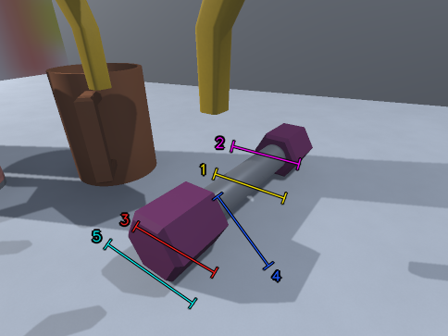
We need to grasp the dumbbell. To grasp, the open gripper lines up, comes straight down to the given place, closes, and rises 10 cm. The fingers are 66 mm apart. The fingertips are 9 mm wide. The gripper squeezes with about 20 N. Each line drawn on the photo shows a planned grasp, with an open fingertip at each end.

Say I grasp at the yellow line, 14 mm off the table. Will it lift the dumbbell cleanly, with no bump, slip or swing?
Yes.
